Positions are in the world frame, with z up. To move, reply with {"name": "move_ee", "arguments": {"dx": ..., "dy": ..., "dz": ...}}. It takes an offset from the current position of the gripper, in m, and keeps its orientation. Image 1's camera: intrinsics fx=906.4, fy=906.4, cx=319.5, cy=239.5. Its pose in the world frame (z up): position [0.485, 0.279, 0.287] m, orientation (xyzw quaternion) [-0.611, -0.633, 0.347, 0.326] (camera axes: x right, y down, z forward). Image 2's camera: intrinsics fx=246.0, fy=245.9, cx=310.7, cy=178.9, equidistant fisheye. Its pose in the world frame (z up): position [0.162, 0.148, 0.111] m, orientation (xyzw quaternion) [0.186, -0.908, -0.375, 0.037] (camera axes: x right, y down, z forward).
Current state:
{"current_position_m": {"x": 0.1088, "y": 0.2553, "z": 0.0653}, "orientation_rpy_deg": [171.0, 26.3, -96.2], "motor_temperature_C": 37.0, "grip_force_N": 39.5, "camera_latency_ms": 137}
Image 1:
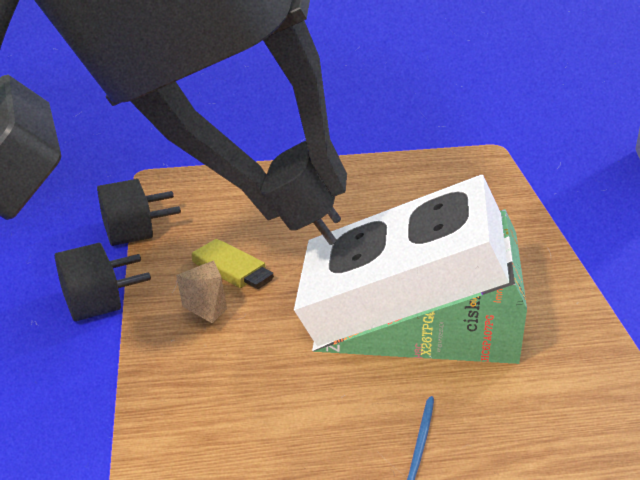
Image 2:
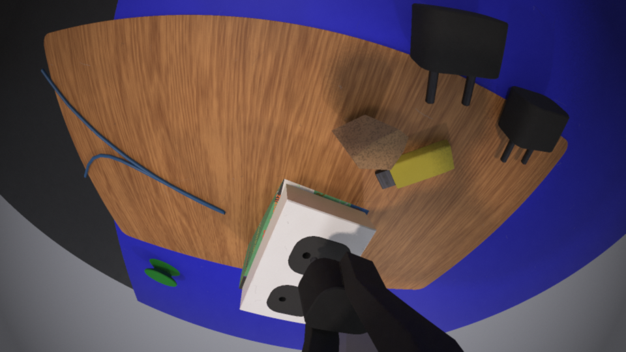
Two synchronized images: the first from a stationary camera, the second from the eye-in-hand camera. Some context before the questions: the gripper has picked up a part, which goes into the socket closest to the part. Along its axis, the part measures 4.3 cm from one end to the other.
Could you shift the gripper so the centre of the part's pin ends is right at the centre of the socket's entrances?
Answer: {"name": "move_ee", "arguments": {"dx": 0.0009, "dy": 0.0110, "dz": -0.0080}}

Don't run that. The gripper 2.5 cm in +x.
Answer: {"name": "move_ee", "arguments": {"dx": 0.0250, "dy": 0.0000, "dz": 0.0000}}
